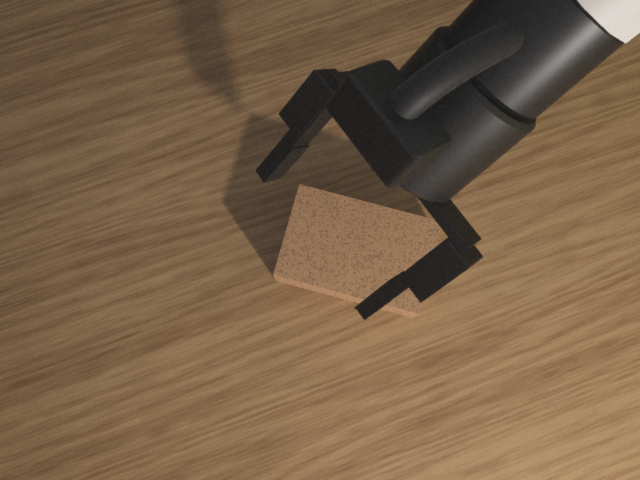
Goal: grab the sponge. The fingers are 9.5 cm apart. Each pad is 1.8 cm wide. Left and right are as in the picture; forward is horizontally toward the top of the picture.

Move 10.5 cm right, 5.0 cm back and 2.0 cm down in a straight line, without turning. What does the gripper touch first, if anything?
Nothing
